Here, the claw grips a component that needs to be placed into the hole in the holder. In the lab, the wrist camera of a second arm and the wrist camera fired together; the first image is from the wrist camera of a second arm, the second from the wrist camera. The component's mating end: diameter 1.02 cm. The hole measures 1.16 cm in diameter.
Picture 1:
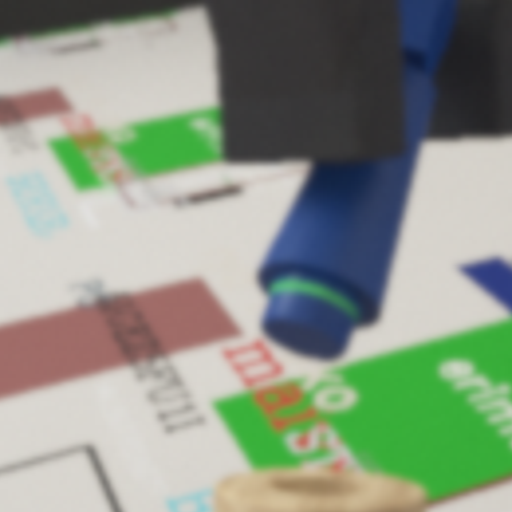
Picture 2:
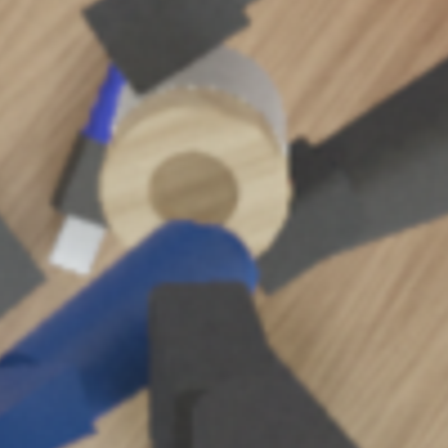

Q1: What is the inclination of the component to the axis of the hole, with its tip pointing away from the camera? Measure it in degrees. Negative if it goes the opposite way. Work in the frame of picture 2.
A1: 0
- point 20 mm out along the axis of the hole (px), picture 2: (186, 270)
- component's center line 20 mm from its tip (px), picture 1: (357, 189)
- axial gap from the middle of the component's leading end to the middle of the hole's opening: 16.2 mm
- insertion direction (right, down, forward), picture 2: [0.14, -0.31, 0.94]
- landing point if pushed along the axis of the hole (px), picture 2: (222, 200)
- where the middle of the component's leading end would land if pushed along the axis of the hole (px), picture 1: (296, 489)
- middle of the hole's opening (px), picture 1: (320, 486)
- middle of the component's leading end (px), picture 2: (219, 263)
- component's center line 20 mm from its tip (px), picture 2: (119, 334)
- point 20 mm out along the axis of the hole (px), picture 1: (327, 306)

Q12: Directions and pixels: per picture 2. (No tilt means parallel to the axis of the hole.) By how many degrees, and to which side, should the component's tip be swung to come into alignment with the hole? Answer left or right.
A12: 30 degrees, left

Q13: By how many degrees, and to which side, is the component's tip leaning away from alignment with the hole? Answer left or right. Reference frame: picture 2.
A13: 30 degrees, right
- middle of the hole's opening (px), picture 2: (193, 192)
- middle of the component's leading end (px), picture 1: (302, 340)

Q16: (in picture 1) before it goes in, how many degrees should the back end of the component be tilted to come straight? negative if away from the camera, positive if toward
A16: +26°

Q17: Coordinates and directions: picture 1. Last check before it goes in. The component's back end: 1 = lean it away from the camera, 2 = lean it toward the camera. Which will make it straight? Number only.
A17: 2
